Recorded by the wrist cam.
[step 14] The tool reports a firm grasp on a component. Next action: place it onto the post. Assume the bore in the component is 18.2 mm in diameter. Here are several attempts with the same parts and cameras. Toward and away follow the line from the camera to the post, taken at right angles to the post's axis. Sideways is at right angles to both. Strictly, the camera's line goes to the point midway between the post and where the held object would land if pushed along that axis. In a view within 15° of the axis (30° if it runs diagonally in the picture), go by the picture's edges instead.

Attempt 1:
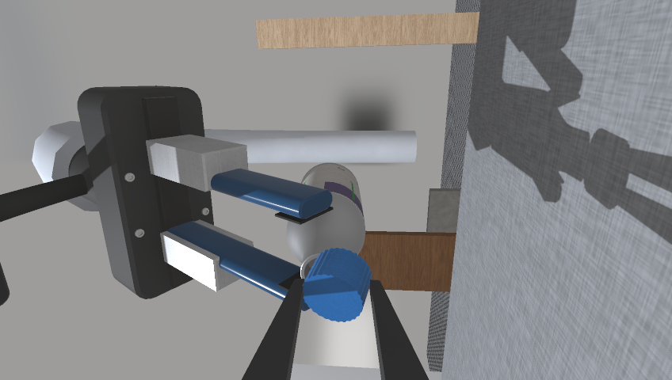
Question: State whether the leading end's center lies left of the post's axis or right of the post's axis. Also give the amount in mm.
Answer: right, 7.8 mm

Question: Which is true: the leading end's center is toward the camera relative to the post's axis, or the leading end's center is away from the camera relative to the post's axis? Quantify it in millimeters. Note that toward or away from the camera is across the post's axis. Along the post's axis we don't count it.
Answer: toward, 3.6 mm

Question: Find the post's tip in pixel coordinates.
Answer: (322, 273)

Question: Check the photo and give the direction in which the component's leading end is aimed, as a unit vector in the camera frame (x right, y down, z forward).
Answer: [0.30, -0.49, 0.82]

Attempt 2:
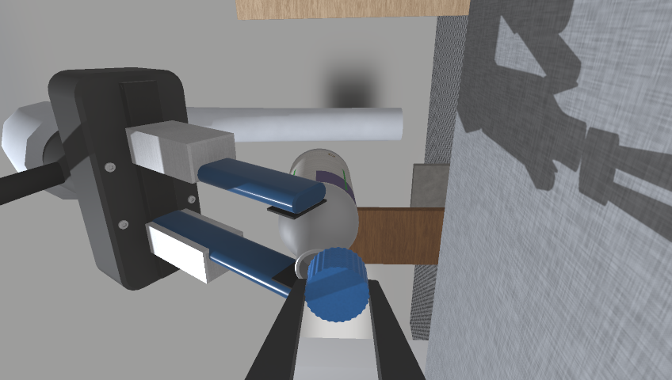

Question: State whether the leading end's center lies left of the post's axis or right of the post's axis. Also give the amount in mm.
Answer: right, 7.3 mm

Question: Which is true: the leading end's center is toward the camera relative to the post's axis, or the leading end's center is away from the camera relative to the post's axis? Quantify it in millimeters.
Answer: away, 0.5 mm

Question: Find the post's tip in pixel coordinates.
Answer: (317, 269)

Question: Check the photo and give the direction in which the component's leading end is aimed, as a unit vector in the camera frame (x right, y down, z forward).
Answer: [0.01, -0.31, 0.95]

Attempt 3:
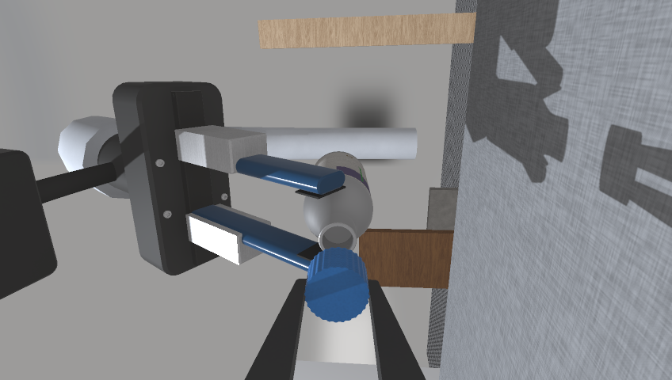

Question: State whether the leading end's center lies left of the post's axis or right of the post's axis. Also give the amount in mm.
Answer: 0.0 mm

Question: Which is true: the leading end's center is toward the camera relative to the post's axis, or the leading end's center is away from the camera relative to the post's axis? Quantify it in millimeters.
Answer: 0.0 mm

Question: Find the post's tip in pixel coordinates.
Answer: (337, 240)

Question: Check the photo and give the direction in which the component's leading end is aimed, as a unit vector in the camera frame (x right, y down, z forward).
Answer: [0.01, -0.31, 0.95]

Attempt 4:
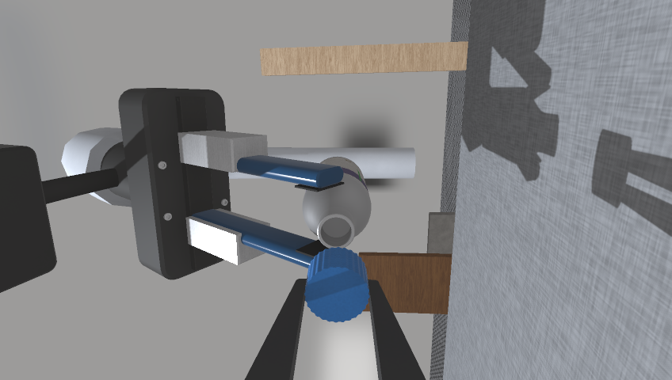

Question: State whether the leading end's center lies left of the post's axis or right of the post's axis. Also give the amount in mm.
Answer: right, 0.8 mm

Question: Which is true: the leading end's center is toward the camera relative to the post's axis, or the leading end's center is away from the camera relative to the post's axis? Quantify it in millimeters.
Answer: away, 4.9 mm

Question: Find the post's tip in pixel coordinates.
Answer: (336, 232)

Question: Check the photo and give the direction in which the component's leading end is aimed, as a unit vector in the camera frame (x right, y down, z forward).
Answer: [0.01, -0.31, 0.95]

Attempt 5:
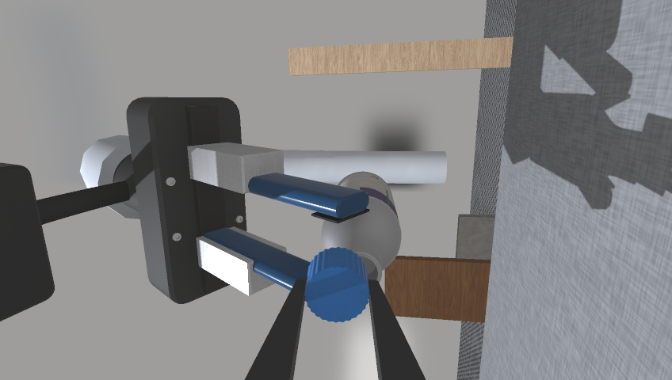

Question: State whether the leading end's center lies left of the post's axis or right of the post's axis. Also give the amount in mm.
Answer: left, 8.1 mm

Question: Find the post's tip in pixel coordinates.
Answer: (359, 273)

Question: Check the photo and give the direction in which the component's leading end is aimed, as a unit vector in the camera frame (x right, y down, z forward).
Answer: [0.01, -0.31, 0.95]

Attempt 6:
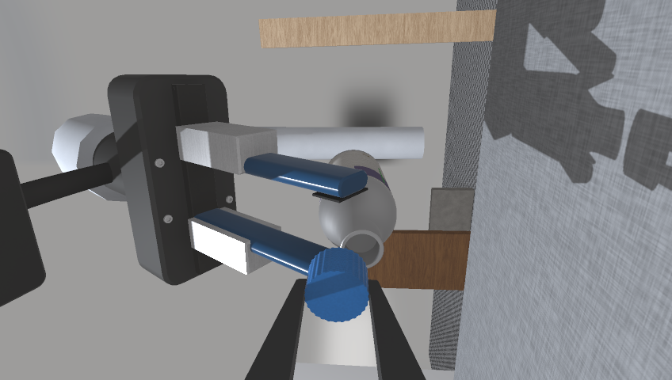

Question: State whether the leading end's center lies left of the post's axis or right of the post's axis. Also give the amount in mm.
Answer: left, 9.6 mm

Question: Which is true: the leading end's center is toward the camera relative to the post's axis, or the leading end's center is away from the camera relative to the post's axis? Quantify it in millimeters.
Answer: away, 4.1 mm

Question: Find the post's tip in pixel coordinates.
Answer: (362, 250)

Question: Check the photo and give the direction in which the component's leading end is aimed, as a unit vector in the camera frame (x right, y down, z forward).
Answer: [0.05, -0.40, 0.91]

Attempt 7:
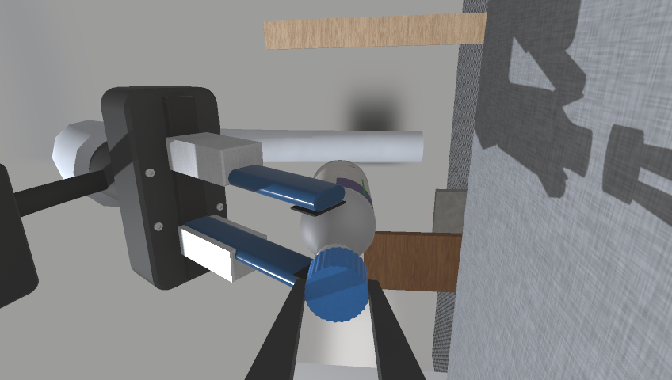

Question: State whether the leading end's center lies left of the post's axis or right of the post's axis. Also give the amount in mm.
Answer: right, 1.1 mm

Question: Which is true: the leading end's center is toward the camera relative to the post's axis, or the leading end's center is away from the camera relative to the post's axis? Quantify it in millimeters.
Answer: toward, 2.2 mm

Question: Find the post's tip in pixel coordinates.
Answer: (335, 263)

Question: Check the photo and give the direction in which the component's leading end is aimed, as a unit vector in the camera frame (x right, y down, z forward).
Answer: [0.05, -0.29, 0.96]

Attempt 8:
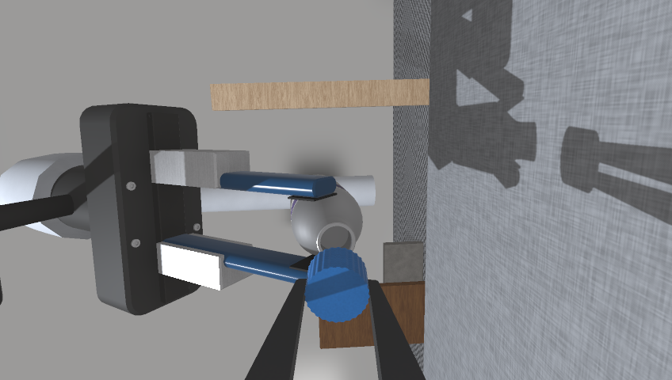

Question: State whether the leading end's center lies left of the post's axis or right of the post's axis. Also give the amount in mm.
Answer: left, 4.5 mm

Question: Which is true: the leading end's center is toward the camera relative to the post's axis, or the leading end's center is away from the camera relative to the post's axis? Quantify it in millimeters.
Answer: away, 4.1 mm

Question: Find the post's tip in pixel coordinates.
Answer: (336, 241)

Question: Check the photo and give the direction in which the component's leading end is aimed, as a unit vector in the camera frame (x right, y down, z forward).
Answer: [0.01, -0.31, 0.95]
